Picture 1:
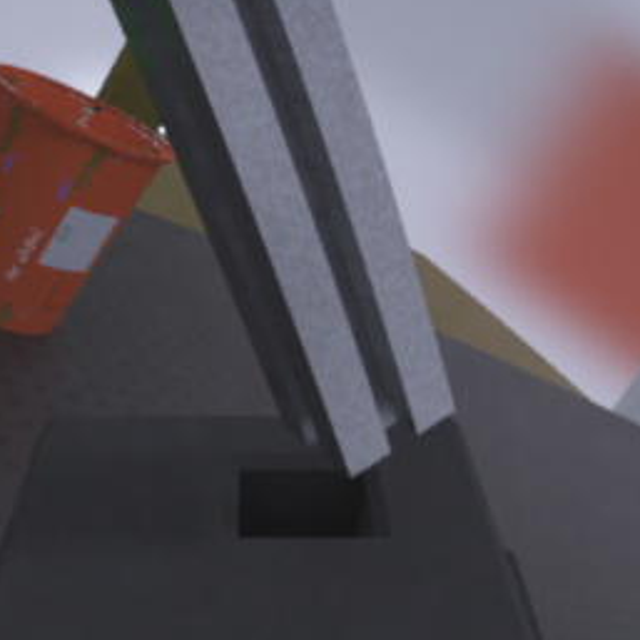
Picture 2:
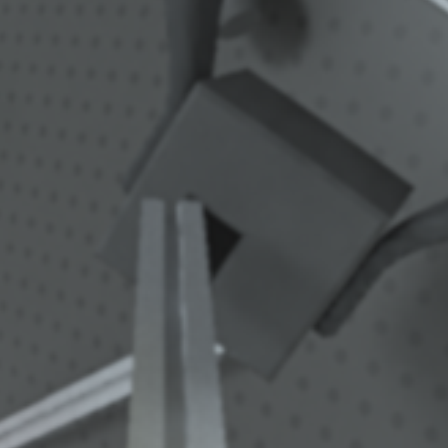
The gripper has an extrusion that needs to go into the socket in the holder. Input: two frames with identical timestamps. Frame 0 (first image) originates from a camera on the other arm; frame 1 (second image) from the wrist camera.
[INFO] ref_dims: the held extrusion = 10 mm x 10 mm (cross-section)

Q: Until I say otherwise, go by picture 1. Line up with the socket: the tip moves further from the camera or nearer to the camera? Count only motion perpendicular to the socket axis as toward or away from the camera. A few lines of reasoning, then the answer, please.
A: Picture 1: tip at [368, 419], socket at [304, 492]
Picture 2: tip at [170, 228], socket at [200, 242]
Let g be the gap along the axis, d the offset away from picture 1's camera, and s the offset to the right in picture 1
s ≈ 4.9 mm
In picture 1 it looks 5.9 mm out along the axis: 0.85 g + 0.53 d - 0.02 s = 5.9
In picture 2 it looks 2.6 mm out along the axis: 0.38 g + 0.9 d + 0.21 s = 2.6
Solving: g = 8.1 mm, d = -1.7 mm
=> Further
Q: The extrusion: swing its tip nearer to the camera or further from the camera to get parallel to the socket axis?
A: Nearer
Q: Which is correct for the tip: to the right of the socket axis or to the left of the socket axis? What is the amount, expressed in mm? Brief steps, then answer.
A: Tip at [368, 419], socket at [304, 492]
Gap along the axis ≈ 8.2 mm
Pushed straight in, it lands at [362, 506]
Its miss has a component of 58.5 px to the right
Scale that way ≈ 11.94 px/mm
Offset = 58.5 / 11.94 = 4.9 mm
=> 4.9 mm right
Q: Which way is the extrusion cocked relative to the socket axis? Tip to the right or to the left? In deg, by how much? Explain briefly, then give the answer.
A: Tip at [368, 419]
30 mm back along its center line: [240, 59]
If it were straight, that would be at [388, 31]
The difference has a component of 145.9 px to the left
At about 15.2 px/mm, that's 145.9 / 15.2 = 9.6 mm
Its back end leans asin(9.6 / 30) = 19° that way, so its tip points to the right
=> 19 deg right
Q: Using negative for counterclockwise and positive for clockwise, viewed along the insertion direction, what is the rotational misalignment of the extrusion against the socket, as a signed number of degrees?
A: -28°
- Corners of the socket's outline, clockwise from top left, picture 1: [238, 459], [363, 459], [376, 530], [237, 530]
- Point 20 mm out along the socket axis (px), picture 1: [311, 267]
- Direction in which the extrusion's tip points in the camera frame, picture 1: [0.33, 0.73, 0.60]
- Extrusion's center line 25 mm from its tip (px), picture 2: [171, 280]
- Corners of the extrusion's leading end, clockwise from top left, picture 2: [142, 199], [201, 201], [197, 256], [140, 253]
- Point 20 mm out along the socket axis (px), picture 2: [163, 270]
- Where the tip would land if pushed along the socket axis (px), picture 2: [185, 218]
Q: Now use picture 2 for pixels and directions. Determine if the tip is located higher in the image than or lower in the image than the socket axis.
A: Higher
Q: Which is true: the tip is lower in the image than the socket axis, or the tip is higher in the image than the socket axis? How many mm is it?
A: 4.2 mm higher
